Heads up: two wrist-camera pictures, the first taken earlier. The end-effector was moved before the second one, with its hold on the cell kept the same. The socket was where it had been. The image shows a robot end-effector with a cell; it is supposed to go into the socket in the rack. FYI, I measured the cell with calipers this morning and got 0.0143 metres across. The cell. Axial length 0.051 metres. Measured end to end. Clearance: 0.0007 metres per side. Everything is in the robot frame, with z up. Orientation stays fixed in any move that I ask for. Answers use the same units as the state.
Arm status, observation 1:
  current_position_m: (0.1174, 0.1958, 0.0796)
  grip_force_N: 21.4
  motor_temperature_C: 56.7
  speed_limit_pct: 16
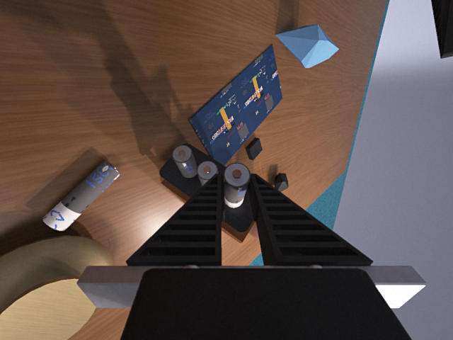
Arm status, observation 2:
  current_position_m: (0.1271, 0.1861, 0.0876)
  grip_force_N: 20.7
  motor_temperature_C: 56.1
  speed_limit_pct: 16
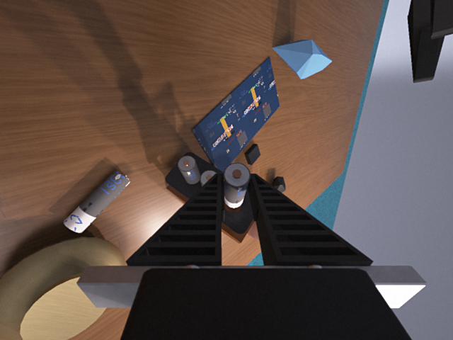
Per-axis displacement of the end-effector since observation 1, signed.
(0.0097, -0.0097, 0.0080)

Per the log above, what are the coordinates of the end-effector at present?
(0.1271, 0.1861, 0.0876)

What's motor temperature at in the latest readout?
56.1 C

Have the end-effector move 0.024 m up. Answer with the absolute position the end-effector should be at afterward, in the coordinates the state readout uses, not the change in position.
(0.1271, 0.1861, 0.1116)
